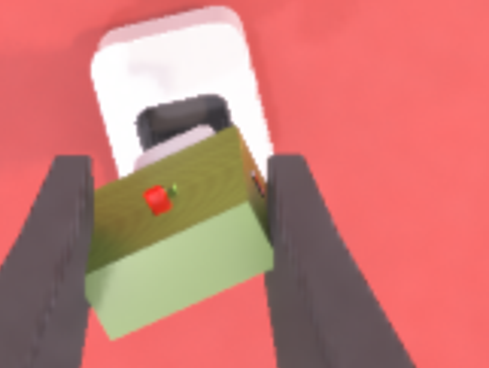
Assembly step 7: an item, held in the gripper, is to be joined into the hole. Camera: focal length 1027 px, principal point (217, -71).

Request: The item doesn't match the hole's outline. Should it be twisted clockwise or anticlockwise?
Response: clockwise
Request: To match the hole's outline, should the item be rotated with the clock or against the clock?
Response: with
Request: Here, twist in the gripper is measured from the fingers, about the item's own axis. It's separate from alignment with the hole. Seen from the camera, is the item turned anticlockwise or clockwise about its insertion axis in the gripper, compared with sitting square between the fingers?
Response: Anticlockwise
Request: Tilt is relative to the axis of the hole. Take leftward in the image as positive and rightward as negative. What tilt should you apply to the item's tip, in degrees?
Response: -2°
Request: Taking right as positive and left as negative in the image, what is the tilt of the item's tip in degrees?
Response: -2°
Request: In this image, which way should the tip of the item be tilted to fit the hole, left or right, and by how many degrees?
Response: Right, 2 degrees
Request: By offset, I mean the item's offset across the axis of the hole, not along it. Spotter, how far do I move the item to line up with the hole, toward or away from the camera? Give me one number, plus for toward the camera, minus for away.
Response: -4 mm
